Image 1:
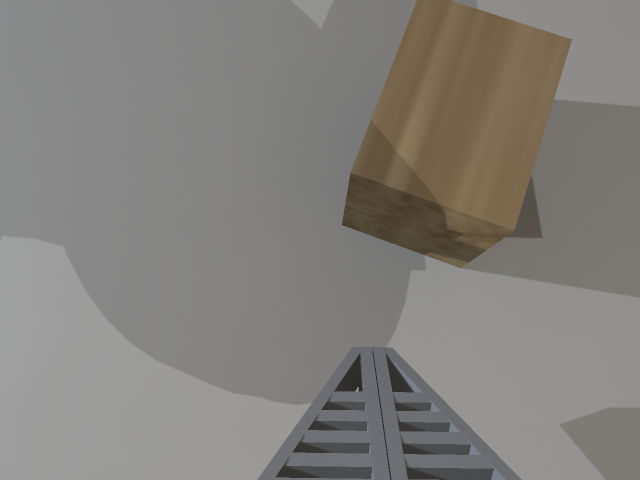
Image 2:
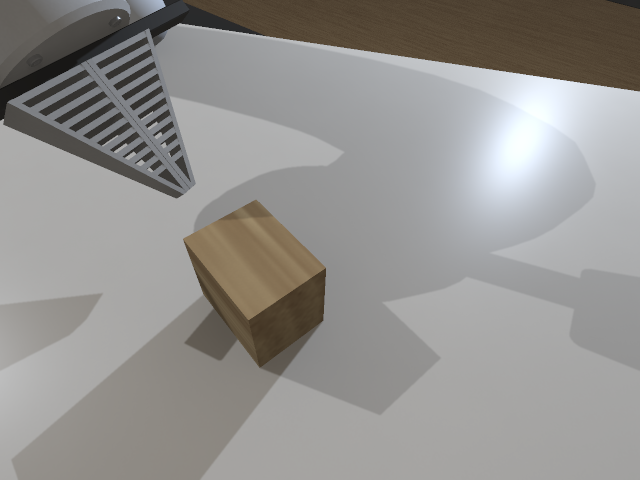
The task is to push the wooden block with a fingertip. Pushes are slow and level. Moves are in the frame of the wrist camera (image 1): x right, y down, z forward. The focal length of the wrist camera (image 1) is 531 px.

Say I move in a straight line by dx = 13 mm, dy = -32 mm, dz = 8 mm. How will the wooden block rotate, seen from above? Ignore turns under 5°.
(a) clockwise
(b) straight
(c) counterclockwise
b
